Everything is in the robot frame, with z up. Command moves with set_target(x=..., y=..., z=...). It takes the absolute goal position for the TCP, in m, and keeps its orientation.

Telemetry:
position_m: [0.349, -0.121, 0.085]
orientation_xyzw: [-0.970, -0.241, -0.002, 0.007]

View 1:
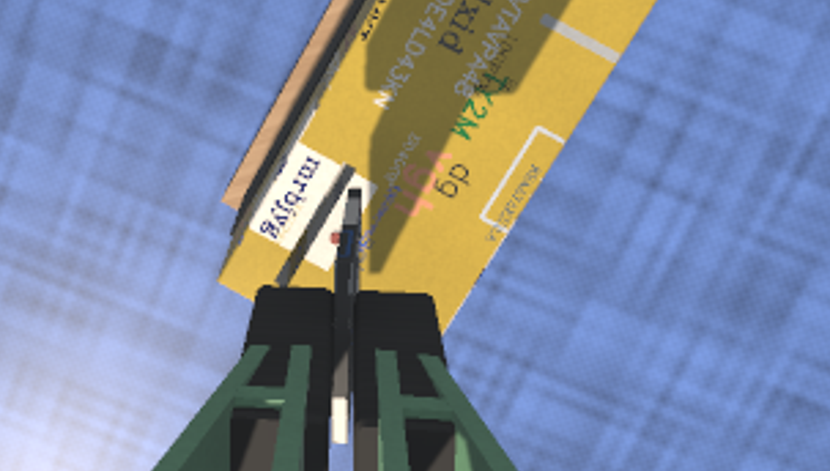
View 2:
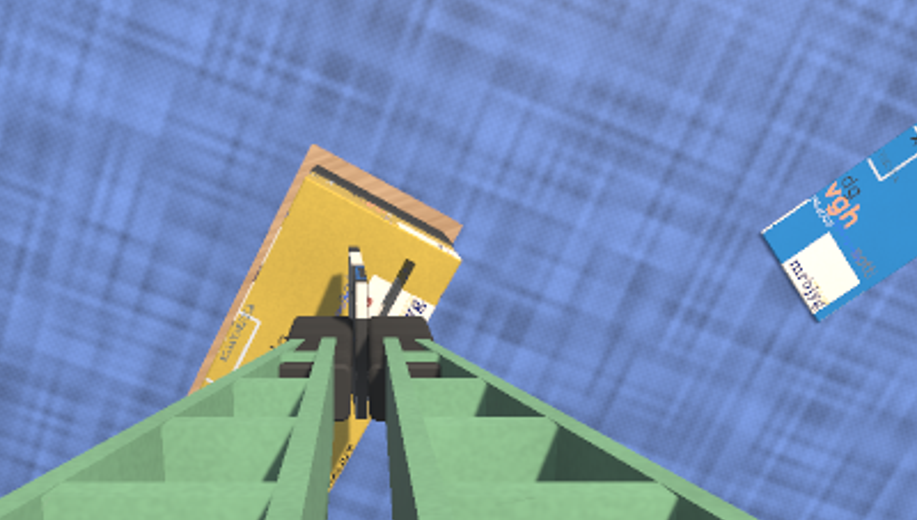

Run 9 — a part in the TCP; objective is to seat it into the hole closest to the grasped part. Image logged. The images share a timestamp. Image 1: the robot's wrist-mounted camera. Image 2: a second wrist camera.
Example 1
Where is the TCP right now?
[0.349, -0.121, 0.085]
